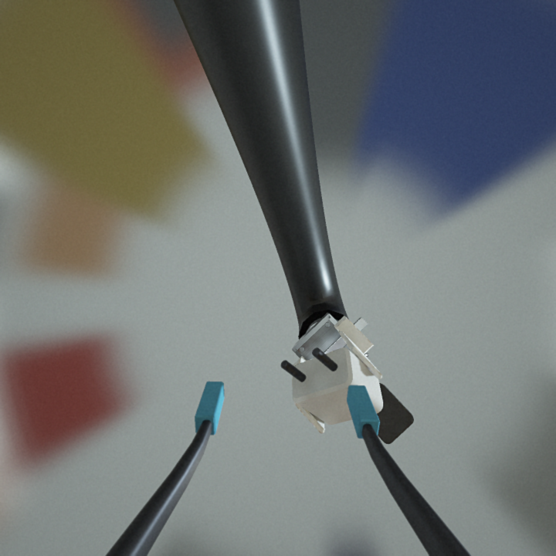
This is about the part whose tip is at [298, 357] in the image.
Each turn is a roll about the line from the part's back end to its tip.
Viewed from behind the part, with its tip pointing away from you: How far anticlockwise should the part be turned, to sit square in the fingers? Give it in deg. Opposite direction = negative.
-29

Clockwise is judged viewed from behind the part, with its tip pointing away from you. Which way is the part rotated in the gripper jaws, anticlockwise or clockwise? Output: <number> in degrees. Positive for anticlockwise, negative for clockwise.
29

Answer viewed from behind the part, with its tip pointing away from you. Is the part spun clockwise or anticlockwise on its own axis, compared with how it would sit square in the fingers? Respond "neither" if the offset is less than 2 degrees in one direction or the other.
anticlockwise
